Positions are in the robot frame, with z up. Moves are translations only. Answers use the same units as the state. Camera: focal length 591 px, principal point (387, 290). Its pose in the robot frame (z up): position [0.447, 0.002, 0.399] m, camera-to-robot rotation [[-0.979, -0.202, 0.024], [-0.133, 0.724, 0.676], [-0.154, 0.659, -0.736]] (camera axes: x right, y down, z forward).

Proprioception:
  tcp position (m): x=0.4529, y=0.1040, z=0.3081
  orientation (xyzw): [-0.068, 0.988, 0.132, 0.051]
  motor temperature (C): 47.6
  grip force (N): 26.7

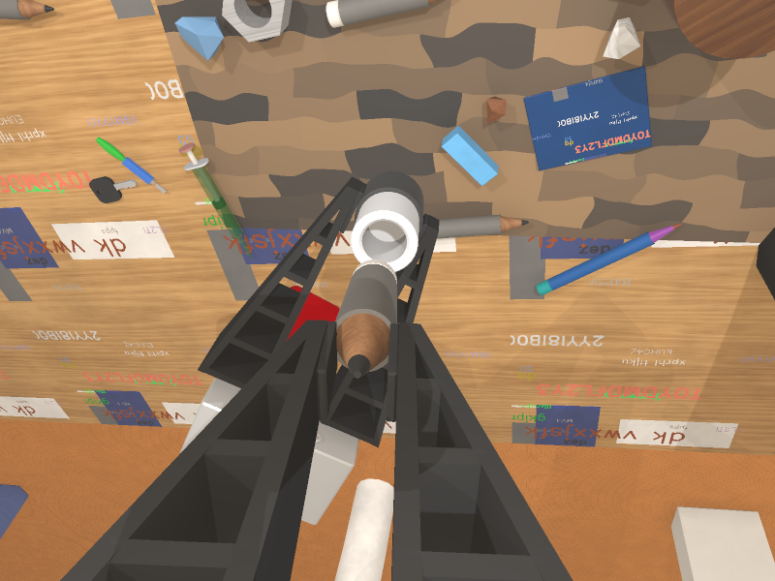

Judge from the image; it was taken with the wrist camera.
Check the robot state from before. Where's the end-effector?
x=0.4529, y=0.1040, z=0.3081
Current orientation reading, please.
[-0.068, 0.988, 0.132, 0.051]
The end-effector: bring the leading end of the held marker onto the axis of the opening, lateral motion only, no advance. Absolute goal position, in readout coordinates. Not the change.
x=0.4521, y=0.0974, z=0.3061
